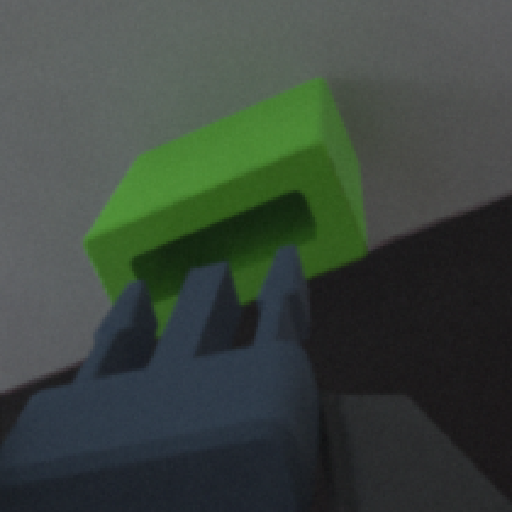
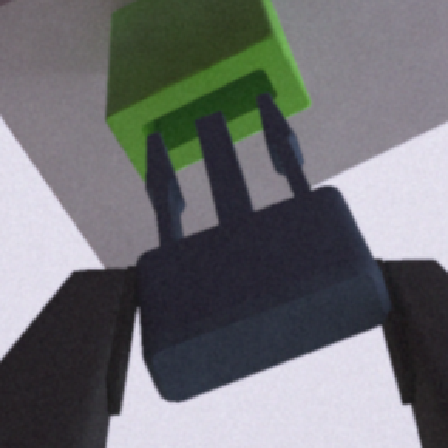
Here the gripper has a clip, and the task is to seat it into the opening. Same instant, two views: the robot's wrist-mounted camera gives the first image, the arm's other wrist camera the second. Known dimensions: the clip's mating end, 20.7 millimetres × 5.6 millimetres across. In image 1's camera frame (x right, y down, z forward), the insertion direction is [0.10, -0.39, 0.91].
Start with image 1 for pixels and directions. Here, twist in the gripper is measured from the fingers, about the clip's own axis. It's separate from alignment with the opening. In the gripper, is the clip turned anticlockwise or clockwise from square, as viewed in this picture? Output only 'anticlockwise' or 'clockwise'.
anticlockwise
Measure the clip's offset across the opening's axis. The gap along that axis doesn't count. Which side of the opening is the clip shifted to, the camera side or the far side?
The far side, 1.7 mm.
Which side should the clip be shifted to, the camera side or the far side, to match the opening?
The camera side, 1.7 mm.
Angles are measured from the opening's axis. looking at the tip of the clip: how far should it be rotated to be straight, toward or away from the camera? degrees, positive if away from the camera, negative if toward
+3°
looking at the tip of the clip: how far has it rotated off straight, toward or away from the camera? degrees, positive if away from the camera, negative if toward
-3°
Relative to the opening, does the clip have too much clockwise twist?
Yes.
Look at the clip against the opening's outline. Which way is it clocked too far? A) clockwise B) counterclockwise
A
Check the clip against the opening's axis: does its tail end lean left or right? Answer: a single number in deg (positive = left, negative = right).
2
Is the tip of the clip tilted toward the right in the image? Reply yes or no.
yes
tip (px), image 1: (217, 288)
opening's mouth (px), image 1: (223, 248)
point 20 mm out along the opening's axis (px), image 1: (207, 307)
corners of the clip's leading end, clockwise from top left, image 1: (126, 283), (296, 244), (309, 294), (141, 331)
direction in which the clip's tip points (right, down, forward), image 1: [0.14, -0.42, 0.89]
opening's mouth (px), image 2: (209, 112)
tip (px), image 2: (213, 130)
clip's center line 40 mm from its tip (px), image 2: (262, 306)
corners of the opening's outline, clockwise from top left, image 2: (138, 126), (262, 66), (279, 97), (157, 157)
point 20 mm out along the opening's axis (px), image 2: (221, 183)
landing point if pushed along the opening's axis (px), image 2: (208, 101)
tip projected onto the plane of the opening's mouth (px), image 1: (223, 263)
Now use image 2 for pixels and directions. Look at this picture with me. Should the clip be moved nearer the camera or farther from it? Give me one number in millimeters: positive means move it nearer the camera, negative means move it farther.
-1.8 mm
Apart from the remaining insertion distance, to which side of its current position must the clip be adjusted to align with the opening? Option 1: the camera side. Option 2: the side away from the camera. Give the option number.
2
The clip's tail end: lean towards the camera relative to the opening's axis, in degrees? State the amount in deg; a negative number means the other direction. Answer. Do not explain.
2
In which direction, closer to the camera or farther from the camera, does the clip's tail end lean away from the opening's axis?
closer
